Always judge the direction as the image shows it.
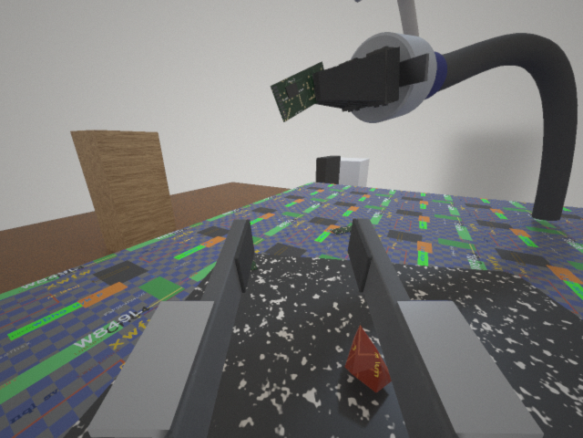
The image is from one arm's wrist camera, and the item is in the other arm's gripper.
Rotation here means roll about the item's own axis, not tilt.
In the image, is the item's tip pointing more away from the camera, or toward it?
Toward
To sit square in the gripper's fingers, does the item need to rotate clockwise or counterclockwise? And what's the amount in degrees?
Clockwise, 1 degree
